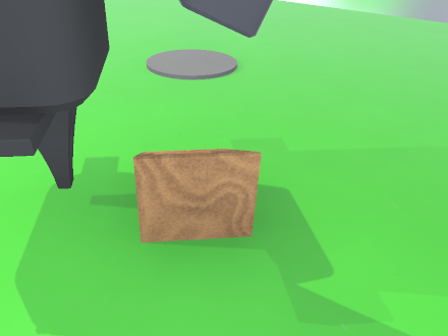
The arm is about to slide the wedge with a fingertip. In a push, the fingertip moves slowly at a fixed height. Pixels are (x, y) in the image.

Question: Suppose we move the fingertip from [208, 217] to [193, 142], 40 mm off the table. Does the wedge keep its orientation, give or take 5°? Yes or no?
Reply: Yes

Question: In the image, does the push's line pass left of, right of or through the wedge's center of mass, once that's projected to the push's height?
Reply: Through it

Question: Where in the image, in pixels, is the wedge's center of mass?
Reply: [191, 178]

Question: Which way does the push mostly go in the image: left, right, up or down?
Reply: up
